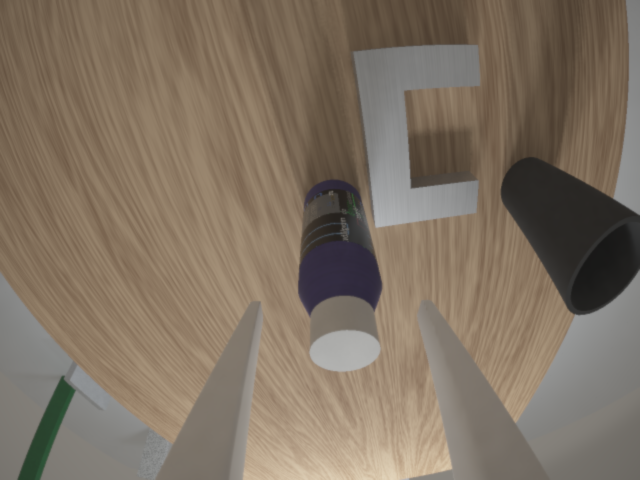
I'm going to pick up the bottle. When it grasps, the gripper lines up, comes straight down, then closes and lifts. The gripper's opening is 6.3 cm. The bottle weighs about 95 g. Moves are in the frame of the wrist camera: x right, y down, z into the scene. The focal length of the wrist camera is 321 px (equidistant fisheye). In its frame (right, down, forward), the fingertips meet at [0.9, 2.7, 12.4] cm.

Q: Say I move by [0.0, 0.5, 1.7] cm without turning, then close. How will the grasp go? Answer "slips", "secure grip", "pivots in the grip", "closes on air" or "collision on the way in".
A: secure grip

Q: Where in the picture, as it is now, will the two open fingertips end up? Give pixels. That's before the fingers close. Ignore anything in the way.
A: [268, 312] and [407, 311]

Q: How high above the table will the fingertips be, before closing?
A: 9.9 cm

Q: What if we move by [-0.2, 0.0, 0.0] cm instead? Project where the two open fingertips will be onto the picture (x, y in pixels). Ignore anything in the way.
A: [256, 309] and [414, 308]

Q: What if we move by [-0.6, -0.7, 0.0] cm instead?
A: [246, 292] and [405, 292]

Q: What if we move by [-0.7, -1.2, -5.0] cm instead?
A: [197, 303] and [453, 303]

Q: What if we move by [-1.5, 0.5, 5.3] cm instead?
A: [252, 296] and [365, 297]
